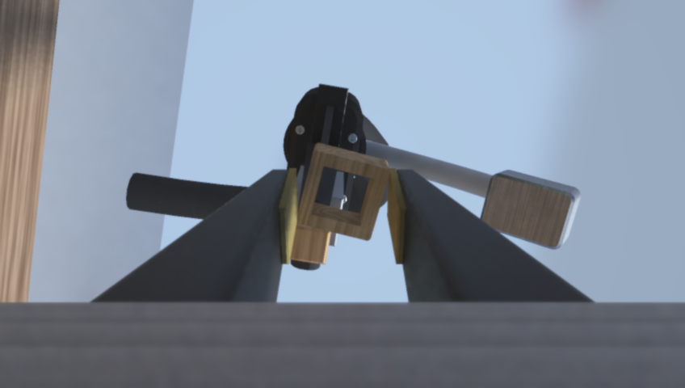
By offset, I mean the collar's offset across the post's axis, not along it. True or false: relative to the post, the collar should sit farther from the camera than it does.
True
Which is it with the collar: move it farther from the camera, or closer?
Move it farther from the camera, 23.3 mm.
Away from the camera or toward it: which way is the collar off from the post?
toward
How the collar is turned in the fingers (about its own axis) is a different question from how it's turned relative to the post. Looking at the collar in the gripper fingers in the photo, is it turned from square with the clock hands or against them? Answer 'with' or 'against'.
with
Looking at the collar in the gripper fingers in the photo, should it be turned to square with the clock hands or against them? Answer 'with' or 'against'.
against
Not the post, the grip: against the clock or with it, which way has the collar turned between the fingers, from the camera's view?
with
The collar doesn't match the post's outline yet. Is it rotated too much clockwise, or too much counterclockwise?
It's rotated too much clockwise.
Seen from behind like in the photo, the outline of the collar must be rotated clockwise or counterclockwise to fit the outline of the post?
counterclockwise
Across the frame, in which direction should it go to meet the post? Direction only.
left
